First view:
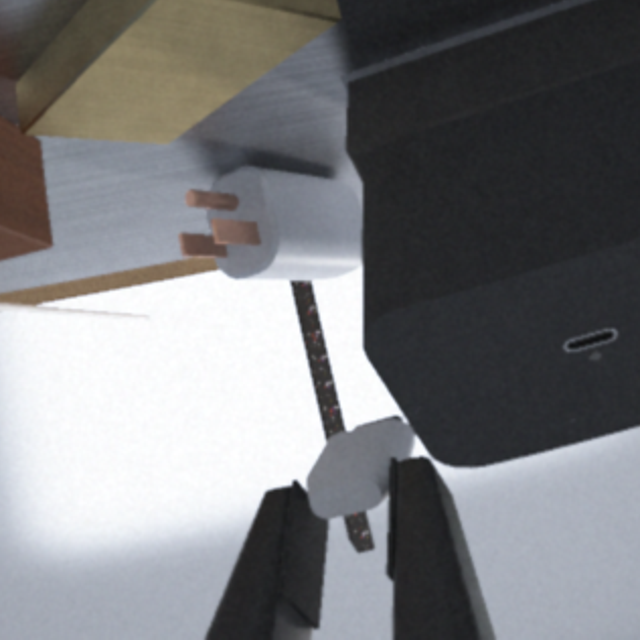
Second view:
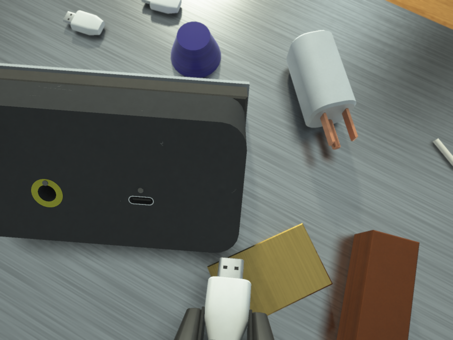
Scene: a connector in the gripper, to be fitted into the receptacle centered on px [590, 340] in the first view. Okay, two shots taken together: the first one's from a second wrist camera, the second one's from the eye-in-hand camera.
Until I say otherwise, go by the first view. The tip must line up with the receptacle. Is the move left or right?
Right

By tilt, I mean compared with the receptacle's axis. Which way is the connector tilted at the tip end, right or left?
Right

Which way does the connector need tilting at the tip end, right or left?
Left

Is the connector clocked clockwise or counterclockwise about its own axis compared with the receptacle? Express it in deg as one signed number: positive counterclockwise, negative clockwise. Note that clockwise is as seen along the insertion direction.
+2

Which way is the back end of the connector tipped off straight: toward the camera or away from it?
The back end is tipped toward the camera.

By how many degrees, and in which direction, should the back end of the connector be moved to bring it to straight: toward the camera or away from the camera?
34°, away from the camera
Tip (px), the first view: (378, 426)
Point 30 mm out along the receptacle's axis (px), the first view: (625, 495)
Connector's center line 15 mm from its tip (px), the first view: (360, 467)
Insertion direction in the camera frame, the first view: [0.01, -0.60, 0.80]
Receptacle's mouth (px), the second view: (141, 200)
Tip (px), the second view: (231, 259)
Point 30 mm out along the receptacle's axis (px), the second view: (113, 250)
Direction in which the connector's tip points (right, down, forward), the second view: [0.10, -0.83, 0.55]
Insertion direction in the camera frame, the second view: [0.03, -0.38, 0.92]
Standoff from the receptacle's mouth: 14.7 mm
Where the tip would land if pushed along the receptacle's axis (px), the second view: (232, 234)
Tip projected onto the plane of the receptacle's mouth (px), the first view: (377, 352)
